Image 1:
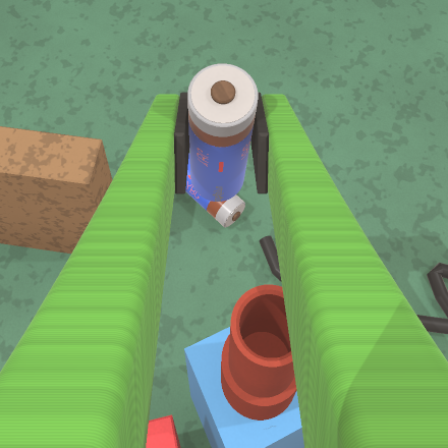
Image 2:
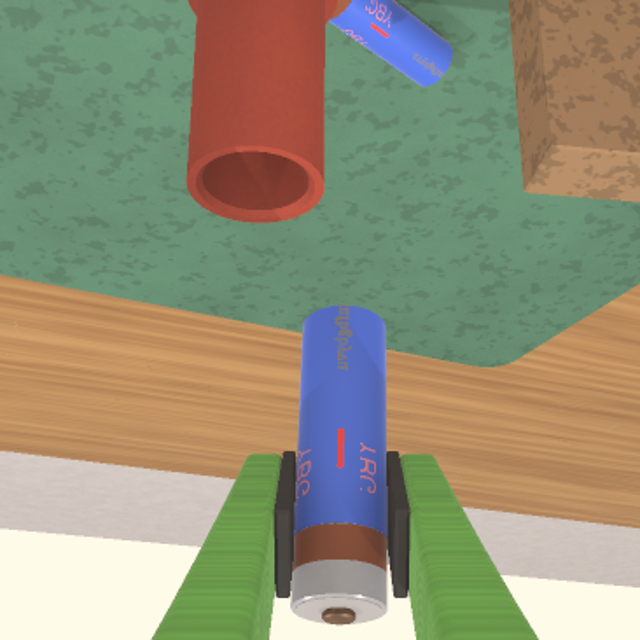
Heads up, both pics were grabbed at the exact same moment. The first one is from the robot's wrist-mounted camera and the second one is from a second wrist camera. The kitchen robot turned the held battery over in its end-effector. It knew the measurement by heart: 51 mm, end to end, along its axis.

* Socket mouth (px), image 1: (270, 324)
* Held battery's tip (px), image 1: (217, 175)
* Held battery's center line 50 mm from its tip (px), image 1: (222, 93)
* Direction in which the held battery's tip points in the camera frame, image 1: [-0.02, 0.48, 0.87]
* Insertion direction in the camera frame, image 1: [0.00, 0.61, 0.79]
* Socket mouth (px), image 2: (255, 186)
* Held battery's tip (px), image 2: (344, 327)
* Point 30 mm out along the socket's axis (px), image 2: (248, 389)
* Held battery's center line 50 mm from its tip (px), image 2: (339, 611)
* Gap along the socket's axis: 3.9 mm
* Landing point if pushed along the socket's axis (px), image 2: (344, 306)
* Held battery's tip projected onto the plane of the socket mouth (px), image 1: (217, 182)

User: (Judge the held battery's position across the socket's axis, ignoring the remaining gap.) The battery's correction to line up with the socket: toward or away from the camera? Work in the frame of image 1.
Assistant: Toward

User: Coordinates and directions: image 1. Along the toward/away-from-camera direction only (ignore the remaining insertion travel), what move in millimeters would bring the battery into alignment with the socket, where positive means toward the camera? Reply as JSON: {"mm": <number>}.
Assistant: {"mm": 35.6}

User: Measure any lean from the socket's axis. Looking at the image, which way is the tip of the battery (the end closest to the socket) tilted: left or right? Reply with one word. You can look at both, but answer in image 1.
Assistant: left

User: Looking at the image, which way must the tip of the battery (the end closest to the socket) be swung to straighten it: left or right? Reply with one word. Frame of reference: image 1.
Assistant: right

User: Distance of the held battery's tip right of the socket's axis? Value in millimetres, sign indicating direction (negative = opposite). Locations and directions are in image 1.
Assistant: -16.3

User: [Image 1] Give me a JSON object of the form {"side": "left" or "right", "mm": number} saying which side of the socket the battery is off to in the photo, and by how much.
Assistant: {"side": "left", "mm": 16.3}

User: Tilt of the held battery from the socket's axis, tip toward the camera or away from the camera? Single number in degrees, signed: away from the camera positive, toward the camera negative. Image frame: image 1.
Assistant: 8.2

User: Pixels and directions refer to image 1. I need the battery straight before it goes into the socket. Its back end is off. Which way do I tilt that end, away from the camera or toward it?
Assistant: Away from the camera.

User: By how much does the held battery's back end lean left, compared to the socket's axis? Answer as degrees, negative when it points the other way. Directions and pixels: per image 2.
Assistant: 1.4
